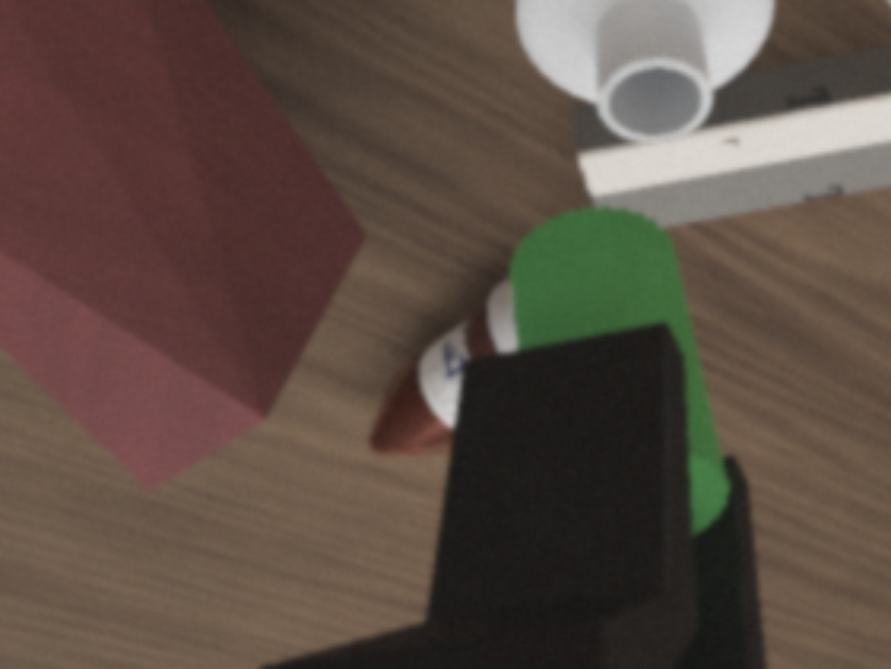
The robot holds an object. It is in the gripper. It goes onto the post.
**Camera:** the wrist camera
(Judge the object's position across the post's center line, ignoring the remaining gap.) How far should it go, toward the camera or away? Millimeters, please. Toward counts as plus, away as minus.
+6.9 mm
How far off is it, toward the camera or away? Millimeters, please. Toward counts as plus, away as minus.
-6.9 mm
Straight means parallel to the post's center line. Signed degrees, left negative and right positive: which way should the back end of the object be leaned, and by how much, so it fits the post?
-5°
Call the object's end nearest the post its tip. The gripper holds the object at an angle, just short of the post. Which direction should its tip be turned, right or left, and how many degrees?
Right, 5 degrees
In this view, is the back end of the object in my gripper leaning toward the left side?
No
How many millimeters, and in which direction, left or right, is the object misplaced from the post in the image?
8.4 mm, left
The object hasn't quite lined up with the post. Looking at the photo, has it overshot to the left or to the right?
It has overshot to the left.
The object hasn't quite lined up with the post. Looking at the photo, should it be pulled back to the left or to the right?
It should be pulled back to the right.
